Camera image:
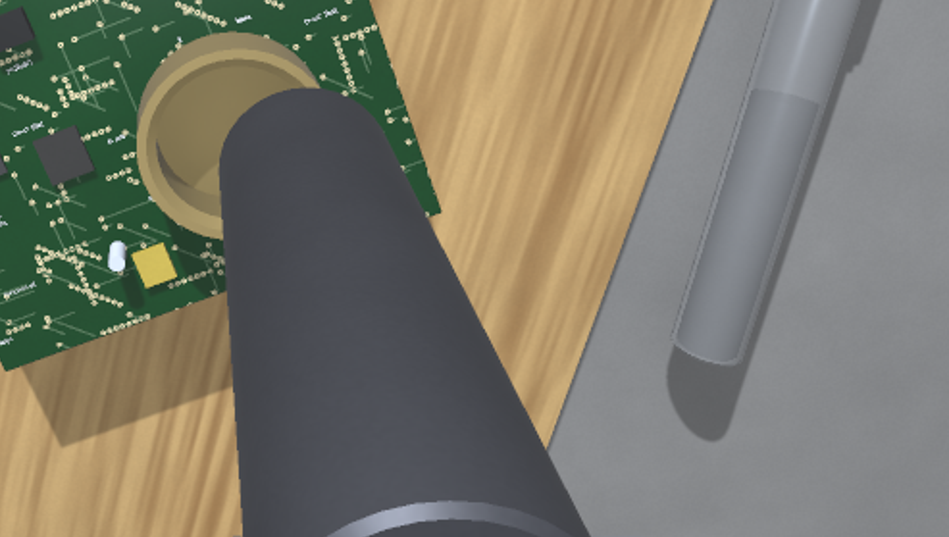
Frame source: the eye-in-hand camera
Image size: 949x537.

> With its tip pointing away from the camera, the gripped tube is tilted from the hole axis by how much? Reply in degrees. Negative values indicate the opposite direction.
-1.4

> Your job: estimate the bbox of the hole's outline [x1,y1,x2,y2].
[156, 68, 318, 222]

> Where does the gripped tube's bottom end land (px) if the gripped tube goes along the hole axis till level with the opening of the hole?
[290, 134]

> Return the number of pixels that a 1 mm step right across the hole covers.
5.0

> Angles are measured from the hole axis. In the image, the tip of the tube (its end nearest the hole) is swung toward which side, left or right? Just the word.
right

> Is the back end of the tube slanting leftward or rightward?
It slants leftward.

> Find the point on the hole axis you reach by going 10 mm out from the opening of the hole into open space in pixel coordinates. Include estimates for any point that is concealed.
[241, 164]

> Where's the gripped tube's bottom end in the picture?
[304, 169]

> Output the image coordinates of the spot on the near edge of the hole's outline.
[212, 73]
